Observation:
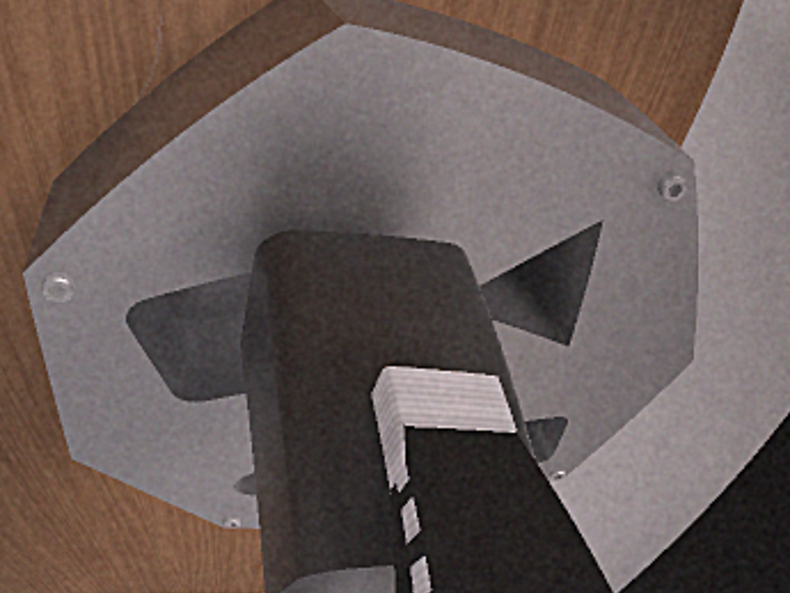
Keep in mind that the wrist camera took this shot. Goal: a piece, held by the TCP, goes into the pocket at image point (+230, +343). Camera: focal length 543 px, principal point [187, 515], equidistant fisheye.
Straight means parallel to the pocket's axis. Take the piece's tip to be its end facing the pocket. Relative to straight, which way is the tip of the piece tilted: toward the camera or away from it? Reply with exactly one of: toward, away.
toward

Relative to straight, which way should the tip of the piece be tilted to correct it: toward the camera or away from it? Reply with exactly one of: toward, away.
away

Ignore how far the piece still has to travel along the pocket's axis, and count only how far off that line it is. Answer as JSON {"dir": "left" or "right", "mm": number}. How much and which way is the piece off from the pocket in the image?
{"dir": "right", "mm": 24.5}

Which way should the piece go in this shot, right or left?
It should go left.

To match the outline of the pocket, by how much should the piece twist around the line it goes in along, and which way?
Anticlockwise, 20°.

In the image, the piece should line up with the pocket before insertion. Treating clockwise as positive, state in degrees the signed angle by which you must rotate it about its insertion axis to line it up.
-20°

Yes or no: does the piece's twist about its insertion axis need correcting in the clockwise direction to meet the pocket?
No

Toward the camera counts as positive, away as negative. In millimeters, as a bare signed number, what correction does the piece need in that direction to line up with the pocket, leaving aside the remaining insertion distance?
-20.1
